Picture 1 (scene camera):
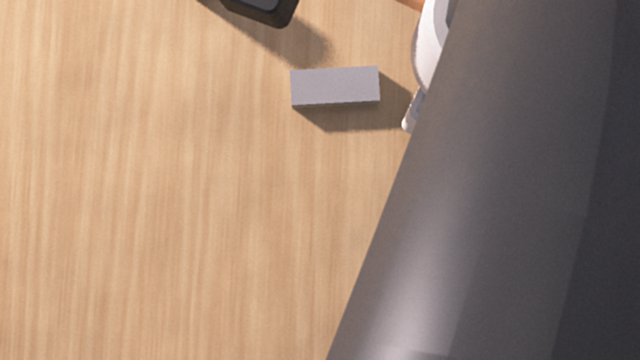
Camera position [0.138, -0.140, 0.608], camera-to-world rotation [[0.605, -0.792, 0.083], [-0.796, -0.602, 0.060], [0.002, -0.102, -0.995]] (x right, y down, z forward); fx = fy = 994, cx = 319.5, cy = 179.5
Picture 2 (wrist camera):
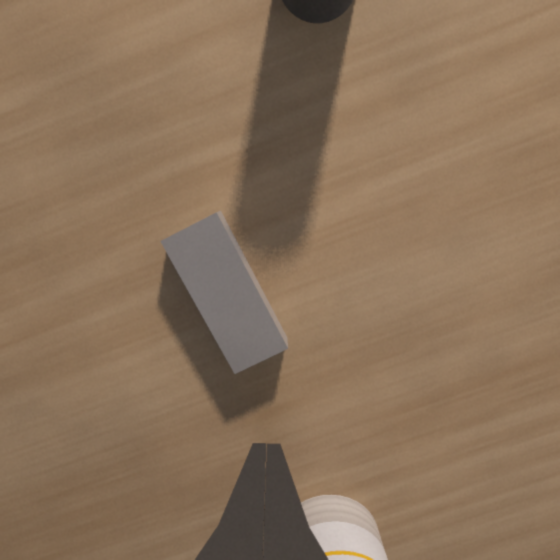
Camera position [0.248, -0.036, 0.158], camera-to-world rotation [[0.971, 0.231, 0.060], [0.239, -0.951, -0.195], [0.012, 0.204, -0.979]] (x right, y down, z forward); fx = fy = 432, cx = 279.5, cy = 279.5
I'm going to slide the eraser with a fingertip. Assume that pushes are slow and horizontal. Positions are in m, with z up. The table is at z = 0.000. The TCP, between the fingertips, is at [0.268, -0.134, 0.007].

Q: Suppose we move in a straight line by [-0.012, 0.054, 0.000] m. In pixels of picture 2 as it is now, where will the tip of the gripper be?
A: [267, 316]

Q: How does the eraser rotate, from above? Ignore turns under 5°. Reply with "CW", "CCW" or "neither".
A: CCW

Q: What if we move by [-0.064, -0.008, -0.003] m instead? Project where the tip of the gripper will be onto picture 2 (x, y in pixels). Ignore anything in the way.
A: [103, 432]

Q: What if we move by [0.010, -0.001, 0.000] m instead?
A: [291, 459]

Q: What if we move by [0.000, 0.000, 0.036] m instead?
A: [264, 521]

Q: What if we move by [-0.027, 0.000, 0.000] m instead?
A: [197, 437]
